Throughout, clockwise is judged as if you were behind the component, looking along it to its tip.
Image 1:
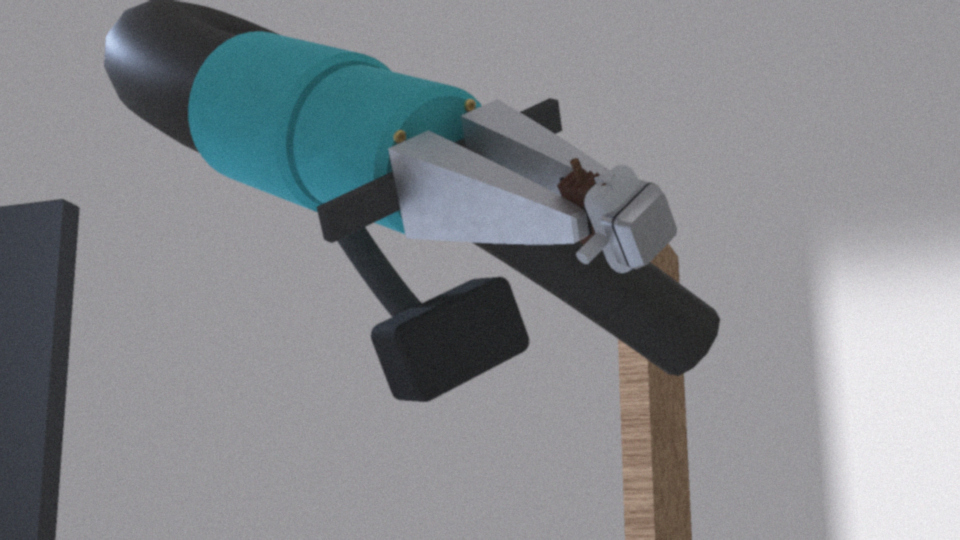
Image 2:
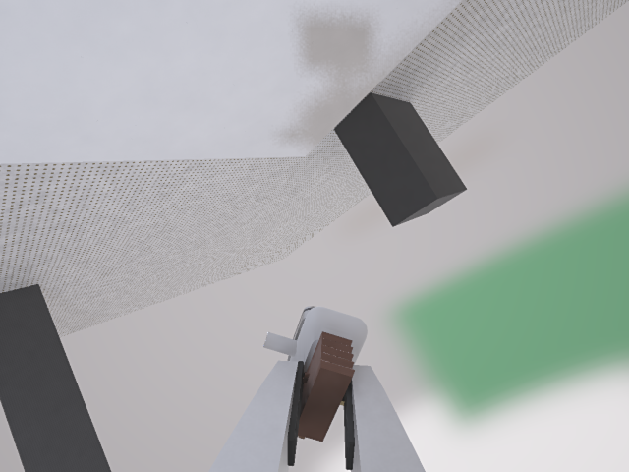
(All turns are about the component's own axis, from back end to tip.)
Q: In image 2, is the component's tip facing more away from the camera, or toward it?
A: away
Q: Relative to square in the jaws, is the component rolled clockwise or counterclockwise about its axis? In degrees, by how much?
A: clockwise, 17°
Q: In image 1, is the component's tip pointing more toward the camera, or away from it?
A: toward
